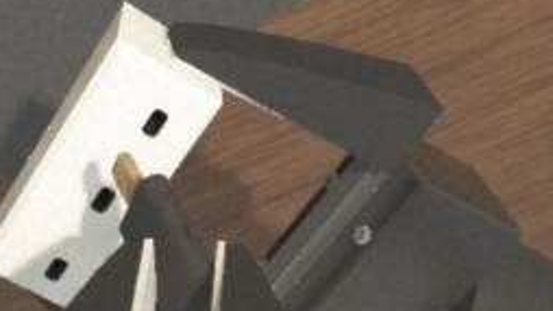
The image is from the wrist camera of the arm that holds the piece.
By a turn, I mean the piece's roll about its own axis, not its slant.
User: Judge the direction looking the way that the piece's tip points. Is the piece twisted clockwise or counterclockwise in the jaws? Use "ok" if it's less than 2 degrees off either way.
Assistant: Clockwise
